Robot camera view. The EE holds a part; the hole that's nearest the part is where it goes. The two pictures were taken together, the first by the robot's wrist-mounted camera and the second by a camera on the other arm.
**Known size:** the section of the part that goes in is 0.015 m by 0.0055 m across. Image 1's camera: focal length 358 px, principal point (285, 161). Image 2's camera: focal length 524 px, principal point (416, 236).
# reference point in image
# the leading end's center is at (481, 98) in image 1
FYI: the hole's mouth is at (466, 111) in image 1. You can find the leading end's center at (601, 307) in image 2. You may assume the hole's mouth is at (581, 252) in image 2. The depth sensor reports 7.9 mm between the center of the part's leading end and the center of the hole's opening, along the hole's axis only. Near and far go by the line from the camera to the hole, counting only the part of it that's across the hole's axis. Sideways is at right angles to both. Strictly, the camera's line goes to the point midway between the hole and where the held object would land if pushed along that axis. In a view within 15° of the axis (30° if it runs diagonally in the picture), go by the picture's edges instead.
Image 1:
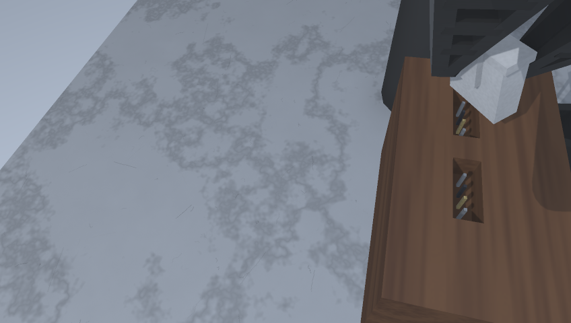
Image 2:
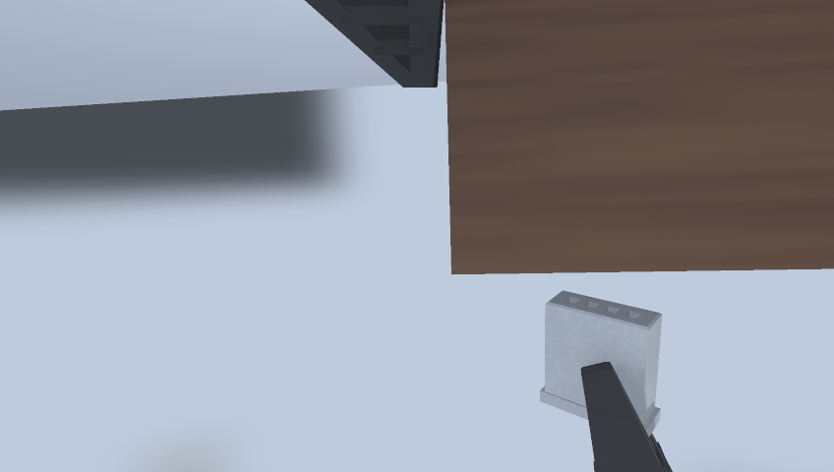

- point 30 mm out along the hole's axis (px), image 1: (521, 6)
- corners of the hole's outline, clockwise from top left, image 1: (453, 87), (478, 90), (480, 138), (453, 134)
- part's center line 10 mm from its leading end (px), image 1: (485, 67)
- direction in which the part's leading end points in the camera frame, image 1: [0.33, 0.53, 0.78]
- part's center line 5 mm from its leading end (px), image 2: (600, 337)
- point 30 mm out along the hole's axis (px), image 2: (583, 452)
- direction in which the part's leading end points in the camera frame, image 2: [-0.07, -0.95, -0.31]
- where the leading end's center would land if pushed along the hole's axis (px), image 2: (601, 252)
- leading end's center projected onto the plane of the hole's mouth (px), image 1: (469, 120)
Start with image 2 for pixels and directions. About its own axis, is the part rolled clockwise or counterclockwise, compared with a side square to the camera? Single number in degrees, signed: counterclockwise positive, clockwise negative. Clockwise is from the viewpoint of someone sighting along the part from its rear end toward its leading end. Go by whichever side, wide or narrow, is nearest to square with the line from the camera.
21
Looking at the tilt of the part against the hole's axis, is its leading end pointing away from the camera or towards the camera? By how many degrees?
14° towards
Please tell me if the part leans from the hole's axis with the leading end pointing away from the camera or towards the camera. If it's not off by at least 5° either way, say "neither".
towards
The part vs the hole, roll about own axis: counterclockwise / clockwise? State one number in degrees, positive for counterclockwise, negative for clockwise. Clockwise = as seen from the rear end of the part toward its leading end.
36
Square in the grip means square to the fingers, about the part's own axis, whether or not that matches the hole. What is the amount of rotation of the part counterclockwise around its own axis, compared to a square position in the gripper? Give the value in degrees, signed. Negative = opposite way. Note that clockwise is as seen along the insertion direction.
25
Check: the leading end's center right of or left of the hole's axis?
right
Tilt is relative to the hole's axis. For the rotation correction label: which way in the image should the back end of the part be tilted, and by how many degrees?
Right, 2°
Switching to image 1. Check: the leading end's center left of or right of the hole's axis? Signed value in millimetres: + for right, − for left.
1.6
